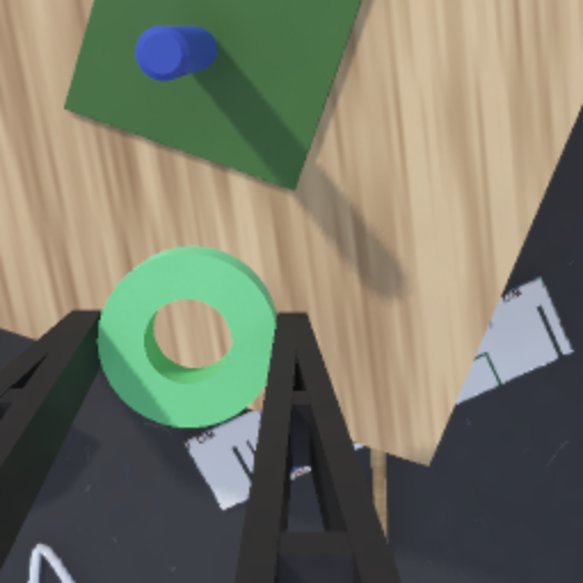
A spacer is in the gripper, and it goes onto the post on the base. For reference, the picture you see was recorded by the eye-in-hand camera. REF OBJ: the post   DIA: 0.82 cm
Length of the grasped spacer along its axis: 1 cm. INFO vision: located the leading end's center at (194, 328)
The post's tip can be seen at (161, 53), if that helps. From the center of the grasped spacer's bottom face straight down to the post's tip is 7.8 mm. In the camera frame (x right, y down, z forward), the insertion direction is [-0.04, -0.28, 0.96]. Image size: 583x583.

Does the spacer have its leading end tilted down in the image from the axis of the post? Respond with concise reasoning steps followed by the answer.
Leading end at (194, 328)
10 mm back along its center line: (187, 342)
If it were straight, that would be at (186, 349)
The difference has a component of 7.0 px up in the image
At about 6.46 px/mm, that's 7.0 / 6.46 = 1.1 mm
Its back end leans asin(1.1 / 10) = 6° that way, so its leading end points down in the image
Answer: Yes

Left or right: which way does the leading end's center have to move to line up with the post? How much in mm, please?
Left, 4.1 mm

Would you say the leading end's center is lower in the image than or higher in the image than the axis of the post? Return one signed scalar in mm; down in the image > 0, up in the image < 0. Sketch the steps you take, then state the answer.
Leading end at (194, 328), post at (161, 53)
Gap along the axis ≈ 7.8 mm
Pushed straight on, it lands at (200, 314)
Its miss has a component of 260.3 px down in the image
Scale that way ≈ 6.26 px/mm
Offset = 260.3 / 6.26 = 41.6 mm
Answer: 41.6

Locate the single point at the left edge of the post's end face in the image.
(141, 53)

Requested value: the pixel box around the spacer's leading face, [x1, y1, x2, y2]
[110, 245, 278, 408]

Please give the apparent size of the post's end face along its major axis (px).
41 px

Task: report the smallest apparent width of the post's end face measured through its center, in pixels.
39 px

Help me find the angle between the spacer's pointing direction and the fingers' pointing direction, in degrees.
13°

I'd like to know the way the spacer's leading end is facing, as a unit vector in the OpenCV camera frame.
[-0.06, -0.17, 0.98]

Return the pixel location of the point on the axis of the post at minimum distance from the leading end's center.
(153, 55)

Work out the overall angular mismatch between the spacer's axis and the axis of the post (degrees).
6°
